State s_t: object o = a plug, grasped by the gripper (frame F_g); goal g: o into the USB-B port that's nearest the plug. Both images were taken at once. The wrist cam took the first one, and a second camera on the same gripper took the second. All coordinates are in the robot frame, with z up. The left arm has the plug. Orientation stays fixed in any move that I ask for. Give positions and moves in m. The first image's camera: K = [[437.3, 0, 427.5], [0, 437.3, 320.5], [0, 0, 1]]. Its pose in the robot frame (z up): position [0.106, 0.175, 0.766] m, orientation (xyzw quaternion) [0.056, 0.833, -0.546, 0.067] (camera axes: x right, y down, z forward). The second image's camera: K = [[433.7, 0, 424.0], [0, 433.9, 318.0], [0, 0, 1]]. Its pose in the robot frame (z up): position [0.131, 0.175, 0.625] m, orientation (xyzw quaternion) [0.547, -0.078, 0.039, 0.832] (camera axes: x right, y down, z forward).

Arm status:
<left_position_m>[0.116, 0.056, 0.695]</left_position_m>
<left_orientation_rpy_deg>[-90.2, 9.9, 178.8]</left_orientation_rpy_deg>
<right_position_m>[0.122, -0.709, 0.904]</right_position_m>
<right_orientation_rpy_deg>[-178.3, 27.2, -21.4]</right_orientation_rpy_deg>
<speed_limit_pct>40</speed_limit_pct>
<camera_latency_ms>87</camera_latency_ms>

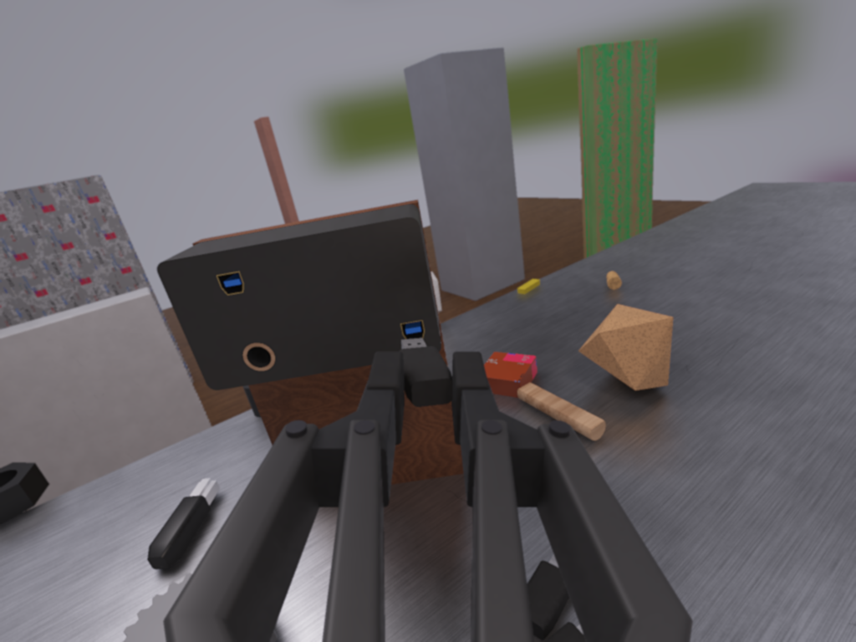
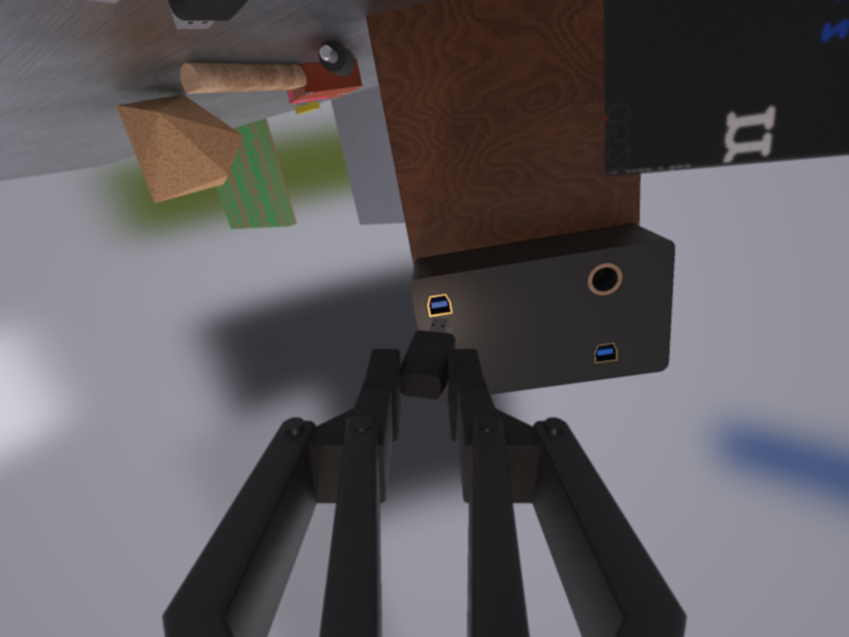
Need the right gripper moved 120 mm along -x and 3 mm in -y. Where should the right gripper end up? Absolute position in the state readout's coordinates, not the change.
[0.002, -0.712, 0.904]
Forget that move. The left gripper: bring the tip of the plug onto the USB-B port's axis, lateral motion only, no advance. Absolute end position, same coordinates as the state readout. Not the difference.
[0.116, 0.056, 0.694]
